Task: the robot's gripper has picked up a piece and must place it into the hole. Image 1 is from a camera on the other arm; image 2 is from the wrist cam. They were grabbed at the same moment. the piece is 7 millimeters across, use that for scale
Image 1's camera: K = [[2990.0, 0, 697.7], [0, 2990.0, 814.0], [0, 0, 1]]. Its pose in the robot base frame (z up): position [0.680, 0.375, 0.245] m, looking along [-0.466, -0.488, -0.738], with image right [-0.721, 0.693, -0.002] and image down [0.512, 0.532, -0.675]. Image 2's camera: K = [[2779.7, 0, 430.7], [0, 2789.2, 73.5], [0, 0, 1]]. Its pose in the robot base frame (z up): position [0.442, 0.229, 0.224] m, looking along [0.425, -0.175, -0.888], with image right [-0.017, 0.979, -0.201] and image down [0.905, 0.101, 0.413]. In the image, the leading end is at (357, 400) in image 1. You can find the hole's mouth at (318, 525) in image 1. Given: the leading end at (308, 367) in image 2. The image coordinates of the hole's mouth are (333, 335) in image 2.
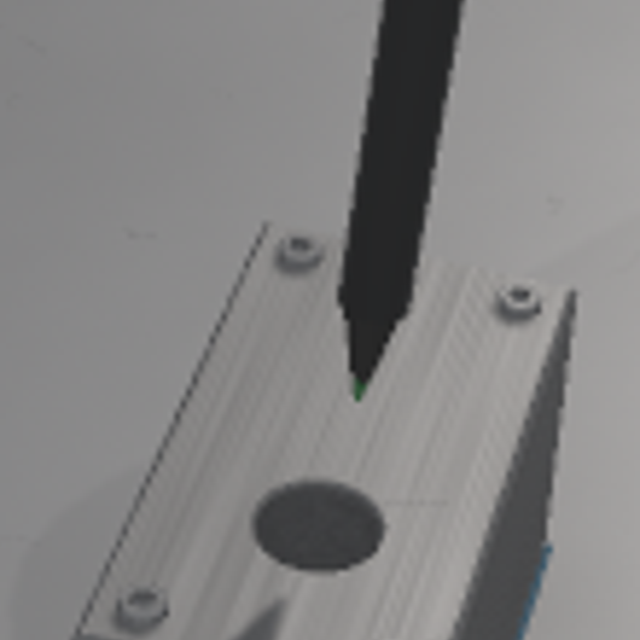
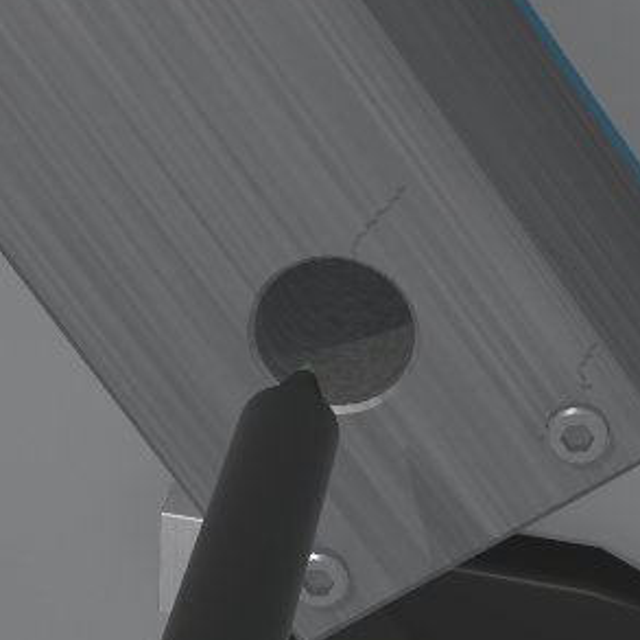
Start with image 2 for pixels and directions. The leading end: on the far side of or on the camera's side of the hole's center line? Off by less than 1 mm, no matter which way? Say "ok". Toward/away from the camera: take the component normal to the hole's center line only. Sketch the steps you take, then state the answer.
Image 2: leading end at (308, 367), hole at (333, 335)
Image 1: leading end at (357, 400), hole at (318, 525)
Let g be the gap along the axis, d the offset away from image 2's camera, and s the offset to the right in image 2
s ≈ -1.2 mm
In image 2 it looks 2.7 mm out along the axis: 0.45 g + 0.89 d + 0.01 s = 2.7
In image 1 it looks 12.4 mm out along the axis: 0.72 g - 0.32 d - 0.62 s = 12.4
Solving: g = 14.3 mm, d = -4.2 mm
Answer: Camera's side

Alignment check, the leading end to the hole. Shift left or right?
Right

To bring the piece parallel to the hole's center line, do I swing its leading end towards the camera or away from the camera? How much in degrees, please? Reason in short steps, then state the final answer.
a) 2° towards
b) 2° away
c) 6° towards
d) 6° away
If it were straight, the piece would be seen about 28° from end-on
It's seen about 22° from end-on
Its tail end leans 28 - 22 = 6° towards the camera, so its leading end points away from the camera
Answer: c
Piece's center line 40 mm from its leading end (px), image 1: (415, 49)
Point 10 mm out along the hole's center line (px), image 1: (321, 451)
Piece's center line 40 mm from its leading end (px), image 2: (232, 619)
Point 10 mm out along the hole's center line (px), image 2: (316, 394)
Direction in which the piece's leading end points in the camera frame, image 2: [0.07, -0.26, 0.96]
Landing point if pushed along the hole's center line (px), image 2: (332, 283)
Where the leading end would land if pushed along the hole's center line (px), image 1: (351, 507)
